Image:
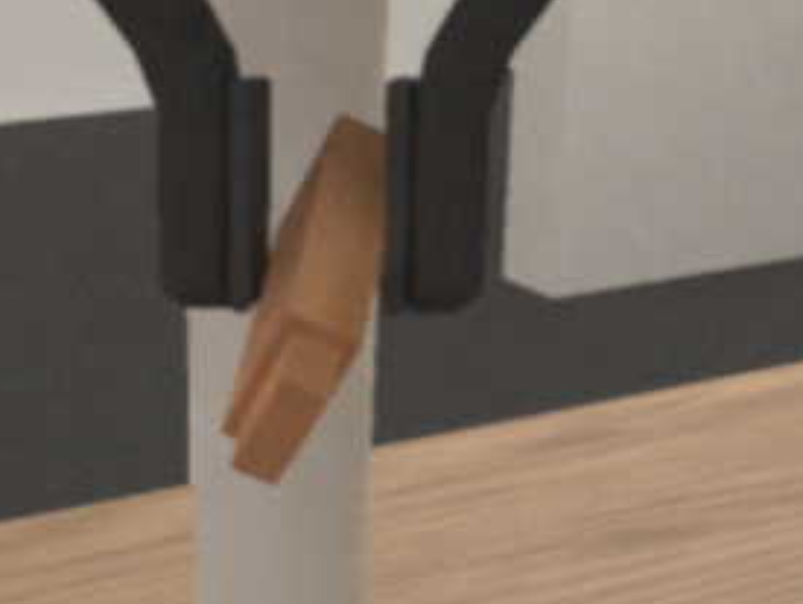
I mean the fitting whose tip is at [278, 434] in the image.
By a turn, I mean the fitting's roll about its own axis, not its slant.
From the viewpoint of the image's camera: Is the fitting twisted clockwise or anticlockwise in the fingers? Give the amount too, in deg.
clockwise, 26°
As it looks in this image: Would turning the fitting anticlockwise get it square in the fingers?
yes
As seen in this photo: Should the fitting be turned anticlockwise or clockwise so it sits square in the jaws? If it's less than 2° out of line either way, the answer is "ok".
anticlockwise
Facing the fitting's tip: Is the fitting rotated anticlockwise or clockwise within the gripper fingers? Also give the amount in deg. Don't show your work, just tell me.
clockwise, 26°
